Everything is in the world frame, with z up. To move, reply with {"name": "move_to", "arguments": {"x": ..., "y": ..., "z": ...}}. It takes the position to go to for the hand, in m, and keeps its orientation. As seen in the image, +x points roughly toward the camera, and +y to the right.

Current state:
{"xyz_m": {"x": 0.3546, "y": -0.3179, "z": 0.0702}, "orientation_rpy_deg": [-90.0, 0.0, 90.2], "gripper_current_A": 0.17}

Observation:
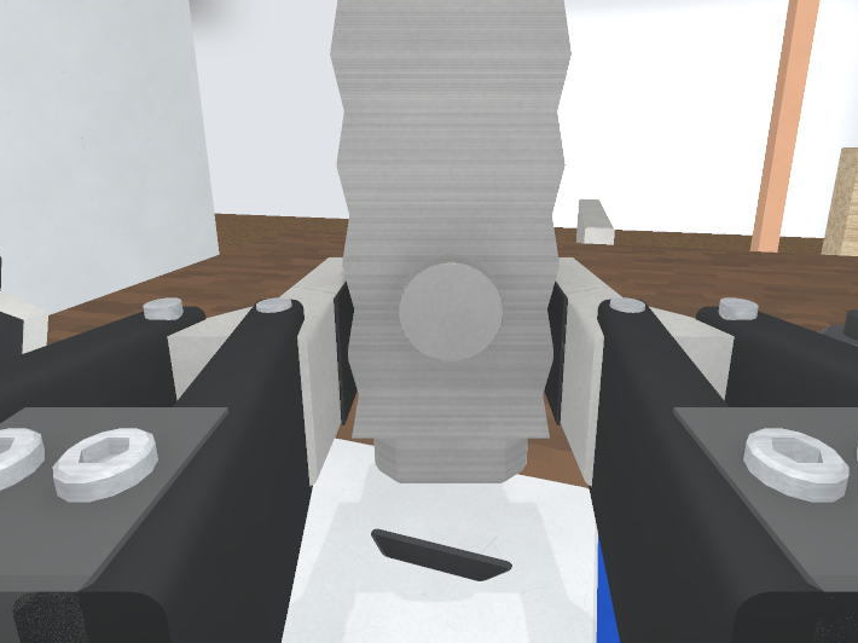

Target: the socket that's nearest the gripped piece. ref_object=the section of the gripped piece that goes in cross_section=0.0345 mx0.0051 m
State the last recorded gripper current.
0.17 A

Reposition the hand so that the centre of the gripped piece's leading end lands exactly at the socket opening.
{"name": "move_to", "arguments": {"x": 0.3502, "y": -0.3216, "z": 0.0437}}

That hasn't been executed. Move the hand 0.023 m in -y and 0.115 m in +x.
{"name": "move_to", "arguments": {"x": 0.4696, "y": -0.3409, "z": 0.0702}}
